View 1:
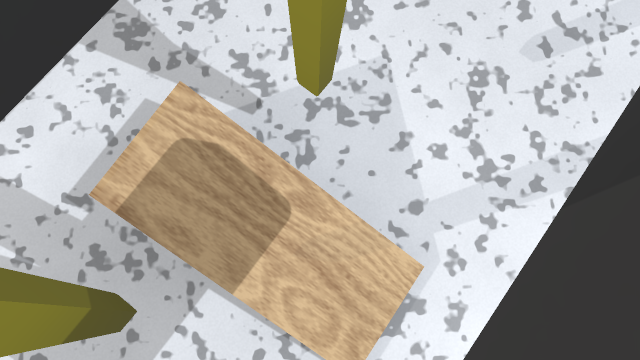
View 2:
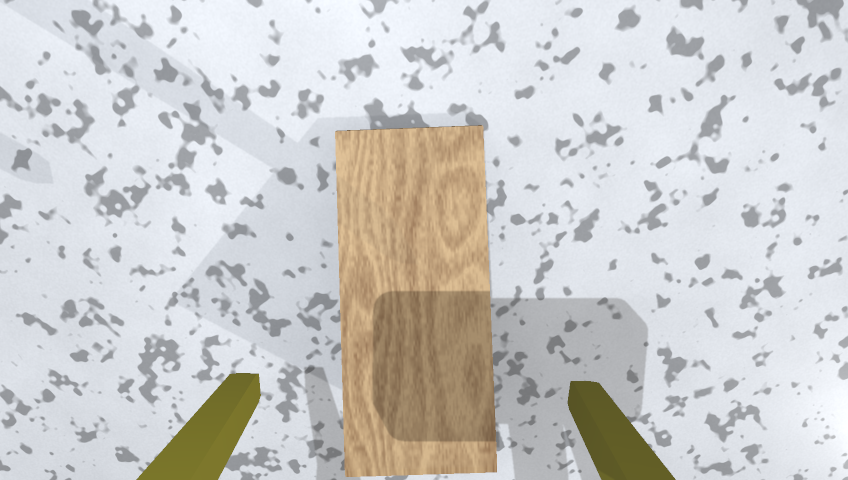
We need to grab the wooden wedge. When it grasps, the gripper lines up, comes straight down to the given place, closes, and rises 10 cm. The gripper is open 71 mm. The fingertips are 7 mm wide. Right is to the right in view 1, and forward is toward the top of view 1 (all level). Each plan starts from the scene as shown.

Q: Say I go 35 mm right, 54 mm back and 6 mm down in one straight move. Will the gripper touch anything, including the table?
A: No

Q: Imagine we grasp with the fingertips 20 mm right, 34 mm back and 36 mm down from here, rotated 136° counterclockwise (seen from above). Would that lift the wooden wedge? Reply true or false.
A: false

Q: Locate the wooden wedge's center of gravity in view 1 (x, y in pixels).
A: (238, 214)

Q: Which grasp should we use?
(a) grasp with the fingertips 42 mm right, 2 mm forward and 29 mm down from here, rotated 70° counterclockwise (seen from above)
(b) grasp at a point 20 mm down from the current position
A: (b)

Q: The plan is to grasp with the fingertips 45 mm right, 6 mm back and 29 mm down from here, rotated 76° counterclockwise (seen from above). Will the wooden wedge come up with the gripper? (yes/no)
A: no

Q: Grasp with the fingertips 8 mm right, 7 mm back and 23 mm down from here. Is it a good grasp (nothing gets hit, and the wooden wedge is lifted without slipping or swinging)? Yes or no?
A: Yes

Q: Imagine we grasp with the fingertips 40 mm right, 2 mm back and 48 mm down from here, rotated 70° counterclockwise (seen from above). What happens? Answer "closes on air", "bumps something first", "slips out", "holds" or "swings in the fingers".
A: bumps something first

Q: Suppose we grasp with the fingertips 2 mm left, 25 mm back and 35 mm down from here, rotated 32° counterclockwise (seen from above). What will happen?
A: A finger hits the wooden wedge on the way in.

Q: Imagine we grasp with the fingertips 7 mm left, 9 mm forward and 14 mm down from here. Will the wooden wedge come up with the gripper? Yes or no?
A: Yes

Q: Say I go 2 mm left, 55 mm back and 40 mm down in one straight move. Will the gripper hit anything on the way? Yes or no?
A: Yes

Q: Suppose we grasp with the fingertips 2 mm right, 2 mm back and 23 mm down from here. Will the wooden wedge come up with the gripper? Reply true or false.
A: true

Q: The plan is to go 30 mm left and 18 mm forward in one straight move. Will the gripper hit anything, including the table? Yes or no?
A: No
